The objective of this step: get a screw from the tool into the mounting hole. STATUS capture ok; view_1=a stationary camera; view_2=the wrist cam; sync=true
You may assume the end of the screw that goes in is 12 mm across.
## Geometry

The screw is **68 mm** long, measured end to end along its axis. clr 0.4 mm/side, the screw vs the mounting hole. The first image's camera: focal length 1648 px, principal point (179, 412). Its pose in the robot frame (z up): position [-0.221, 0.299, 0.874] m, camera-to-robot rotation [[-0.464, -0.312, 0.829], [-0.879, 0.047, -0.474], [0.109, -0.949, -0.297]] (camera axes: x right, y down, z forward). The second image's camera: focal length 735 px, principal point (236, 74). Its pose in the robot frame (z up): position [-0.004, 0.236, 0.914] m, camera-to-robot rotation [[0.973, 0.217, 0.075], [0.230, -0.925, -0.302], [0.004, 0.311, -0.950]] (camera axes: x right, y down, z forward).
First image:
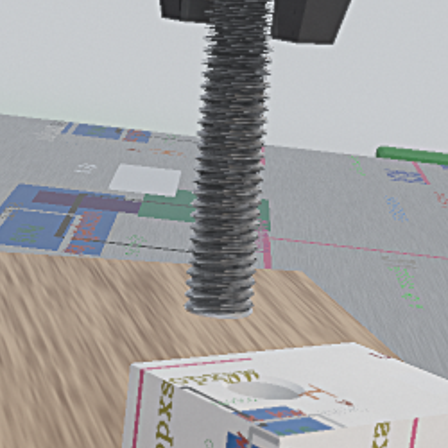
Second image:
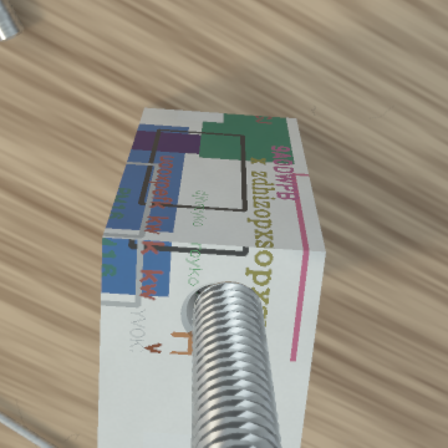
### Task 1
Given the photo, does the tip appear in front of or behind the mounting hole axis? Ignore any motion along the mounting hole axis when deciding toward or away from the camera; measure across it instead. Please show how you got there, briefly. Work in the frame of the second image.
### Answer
The second image: tip at (227, 309), mounting hole at (219, 315)
The first image: tip at (218, 311), mounting hole at (263, 386)
Let g be the gap along the axis, d the offset away from the second image's camera, and s the offset to the right in the second image
s ≈ 1.5 mm
In the second image it looks -0.9 mm out along the axis: 0.59 g + 0.81 d - 0.01 s = -0.9
In the first image it looks 11.7 mm out along the axis: 0.96 g + 0.19 d + 0.2 s = 11.7
Solving: g = 14.1 mm, d = -11.4 mm
Answer: In front
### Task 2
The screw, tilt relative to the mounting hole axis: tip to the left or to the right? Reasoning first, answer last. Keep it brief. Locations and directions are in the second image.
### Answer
Tip at (227, 309)
20 mm back along its center line: (232, 393)
If it were straight, that would be at (226, 395)
The difference has a component of 6.3 px to the right
At about 6.97 px/mm, that's 6.3 / 6.97 = 0.9 mm
Its tail end leans asin(0.9 / 20) = 3° that way, so its tip points to the left
Answer: Left
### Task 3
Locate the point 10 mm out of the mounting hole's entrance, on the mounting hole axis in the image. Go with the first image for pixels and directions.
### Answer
(270, 332)
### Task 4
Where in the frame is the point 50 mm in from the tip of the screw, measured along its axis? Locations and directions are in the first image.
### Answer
(241, 7)
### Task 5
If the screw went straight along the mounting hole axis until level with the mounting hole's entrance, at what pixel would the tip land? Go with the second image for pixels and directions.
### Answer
(228, 263)
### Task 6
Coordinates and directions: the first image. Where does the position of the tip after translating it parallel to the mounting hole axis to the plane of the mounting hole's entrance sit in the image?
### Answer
(208, 391)
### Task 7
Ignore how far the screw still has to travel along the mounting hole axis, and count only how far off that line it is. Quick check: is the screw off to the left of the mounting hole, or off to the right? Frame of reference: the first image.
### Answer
It's off to the left.
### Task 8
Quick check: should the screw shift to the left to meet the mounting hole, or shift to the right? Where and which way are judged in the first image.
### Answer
It should shift to the right.
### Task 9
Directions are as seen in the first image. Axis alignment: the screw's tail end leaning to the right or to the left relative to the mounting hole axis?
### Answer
Left
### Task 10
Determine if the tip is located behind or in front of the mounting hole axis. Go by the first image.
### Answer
In front
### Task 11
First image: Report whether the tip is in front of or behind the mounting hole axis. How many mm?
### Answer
In front, 6.8 mm
